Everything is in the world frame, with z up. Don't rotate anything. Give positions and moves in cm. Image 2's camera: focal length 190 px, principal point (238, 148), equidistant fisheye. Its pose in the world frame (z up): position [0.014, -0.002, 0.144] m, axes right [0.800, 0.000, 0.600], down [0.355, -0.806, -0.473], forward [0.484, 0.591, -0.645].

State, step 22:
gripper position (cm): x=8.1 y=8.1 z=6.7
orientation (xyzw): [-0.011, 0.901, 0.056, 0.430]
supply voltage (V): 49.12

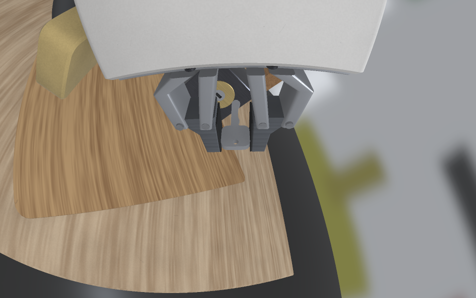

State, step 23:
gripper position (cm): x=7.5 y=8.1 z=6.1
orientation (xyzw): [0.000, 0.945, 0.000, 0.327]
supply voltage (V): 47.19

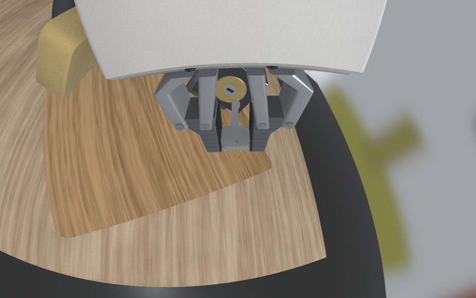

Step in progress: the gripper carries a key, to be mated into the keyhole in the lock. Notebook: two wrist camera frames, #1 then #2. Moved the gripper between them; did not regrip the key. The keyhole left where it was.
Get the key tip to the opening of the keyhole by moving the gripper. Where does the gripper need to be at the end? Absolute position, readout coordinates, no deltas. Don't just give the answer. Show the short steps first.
Now at x=7.5 y=8.1 z=6.1
Move by x=0.0 y=2.7 z=-1.0
x: 7.5 + 0.0 = 7.5
y: 8.1 + 2.7 = 10.8
z: 6.1 - 1.0 = 5.1
Answer: x=7.5 y=10.8 z=5.1
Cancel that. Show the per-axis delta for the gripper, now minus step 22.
x=-0.6 y=0.0 z=-0.6
